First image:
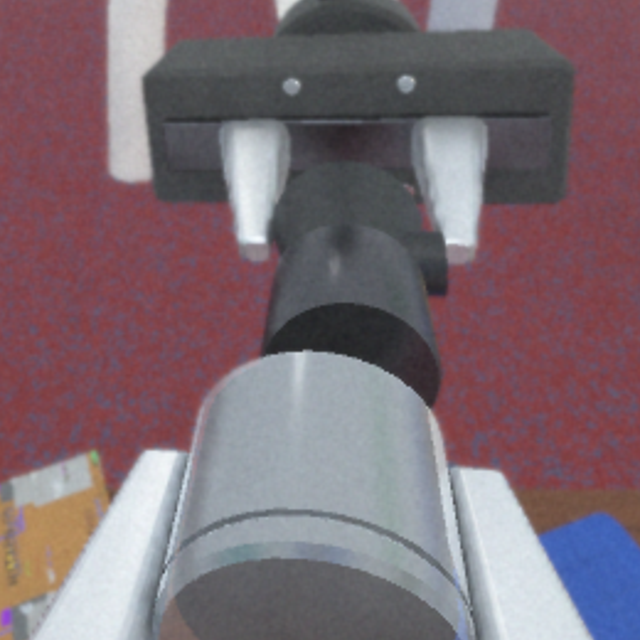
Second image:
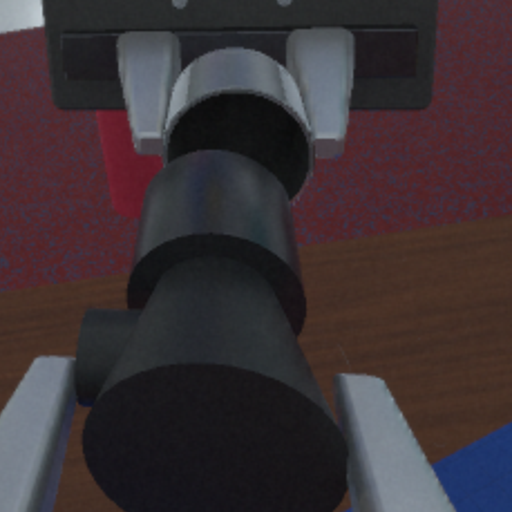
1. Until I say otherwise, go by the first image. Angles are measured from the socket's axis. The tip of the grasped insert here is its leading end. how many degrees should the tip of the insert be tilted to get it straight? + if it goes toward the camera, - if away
-5°
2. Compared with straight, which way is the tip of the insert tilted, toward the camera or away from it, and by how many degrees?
Toward the camera, 5°
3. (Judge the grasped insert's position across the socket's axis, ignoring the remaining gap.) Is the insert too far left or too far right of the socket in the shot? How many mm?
Right, 5 mm
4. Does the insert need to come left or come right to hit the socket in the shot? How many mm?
Left, 5 mm
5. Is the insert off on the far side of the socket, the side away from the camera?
Yes
